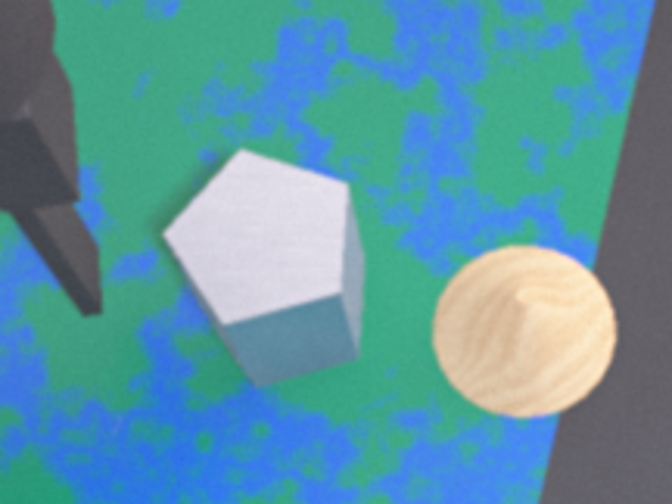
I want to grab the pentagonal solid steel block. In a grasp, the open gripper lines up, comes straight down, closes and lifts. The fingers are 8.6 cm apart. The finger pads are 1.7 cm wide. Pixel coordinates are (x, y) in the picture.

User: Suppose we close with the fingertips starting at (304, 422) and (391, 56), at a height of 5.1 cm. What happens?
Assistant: The fingers miss it, and close on air.
